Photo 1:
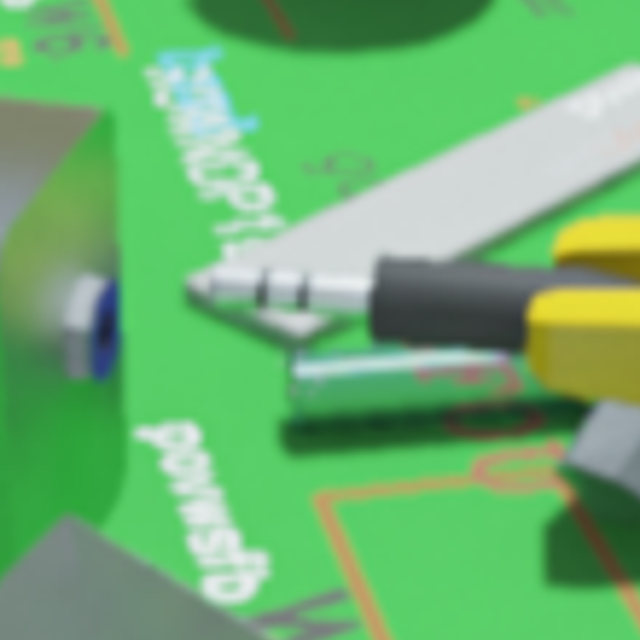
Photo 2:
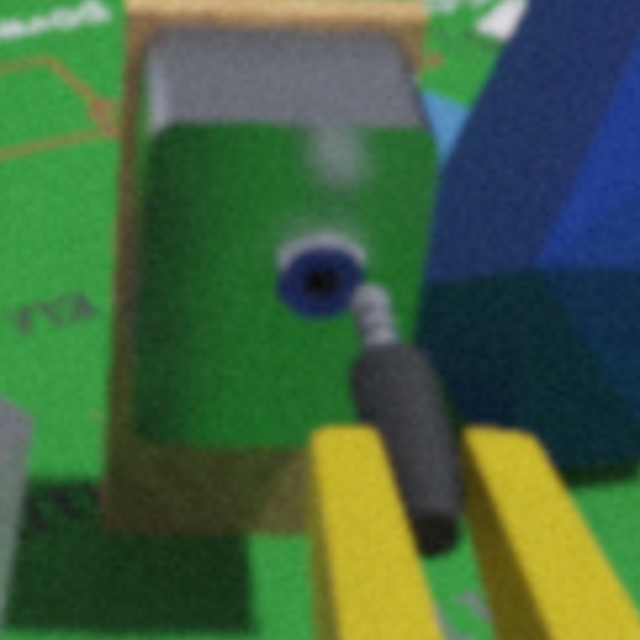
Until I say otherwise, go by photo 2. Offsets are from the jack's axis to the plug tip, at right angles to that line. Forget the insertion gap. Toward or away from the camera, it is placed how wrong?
Too much toward the camera
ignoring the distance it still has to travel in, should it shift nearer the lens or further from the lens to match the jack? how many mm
further from the lens, 2.9 mm
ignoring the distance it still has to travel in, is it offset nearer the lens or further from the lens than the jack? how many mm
nearer the lens, 2.9 mm
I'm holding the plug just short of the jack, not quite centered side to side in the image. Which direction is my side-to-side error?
Rightward.
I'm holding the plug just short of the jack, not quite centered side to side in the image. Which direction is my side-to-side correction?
Leftward.
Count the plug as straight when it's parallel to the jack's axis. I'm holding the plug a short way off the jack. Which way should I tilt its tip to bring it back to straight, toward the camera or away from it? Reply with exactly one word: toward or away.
toward
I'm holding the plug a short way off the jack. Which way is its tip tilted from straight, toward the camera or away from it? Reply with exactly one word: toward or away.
away
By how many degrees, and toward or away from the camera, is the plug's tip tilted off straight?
2.7 degrees, away from the camera.
